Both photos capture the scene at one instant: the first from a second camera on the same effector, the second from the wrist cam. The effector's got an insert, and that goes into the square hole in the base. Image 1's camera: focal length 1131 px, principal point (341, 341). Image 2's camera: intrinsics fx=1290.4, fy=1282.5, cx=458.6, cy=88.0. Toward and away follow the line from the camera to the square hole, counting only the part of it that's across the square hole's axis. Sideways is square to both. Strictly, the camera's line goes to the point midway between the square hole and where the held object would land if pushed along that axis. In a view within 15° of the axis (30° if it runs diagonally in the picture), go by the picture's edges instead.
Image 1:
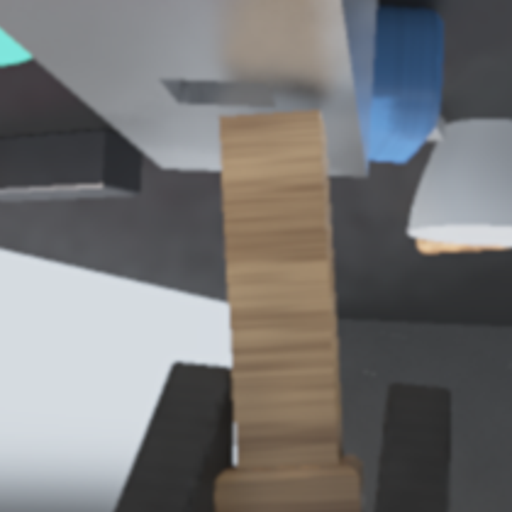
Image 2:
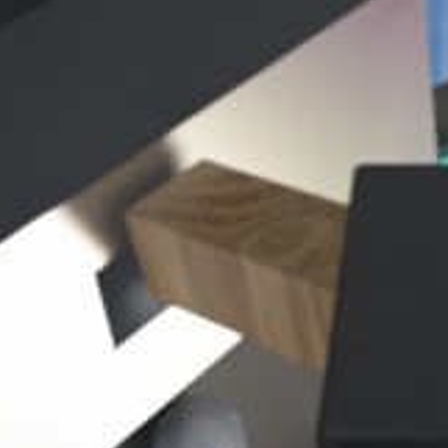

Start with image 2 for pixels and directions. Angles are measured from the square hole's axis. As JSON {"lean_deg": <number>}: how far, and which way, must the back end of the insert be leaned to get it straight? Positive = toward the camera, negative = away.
{"lean_deg": -5}
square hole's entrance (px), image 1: (219, 93)
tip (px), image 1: (274, 123)
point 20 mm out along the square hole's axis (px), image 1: (210, 278)
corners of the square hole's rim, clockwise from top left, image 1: (158, 78), (265, 82), (276, 107), (178, 103)
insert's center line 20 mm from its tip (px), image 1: (283, 303)
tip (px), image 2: (177, 227)
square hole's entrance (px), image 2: (143, 282)
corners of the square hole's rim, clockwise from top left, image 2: (91, 272), (173, 212), (191, 292), (113, 353)
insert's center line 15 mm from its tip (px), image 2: (283, 267)
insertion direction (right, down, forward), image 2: [-0.81, -0.28, 0.51]
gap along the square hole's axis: 2 mm
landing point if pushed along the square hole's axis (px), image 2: (162, 220)
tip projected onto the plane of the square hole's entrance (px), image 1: (275, 104)
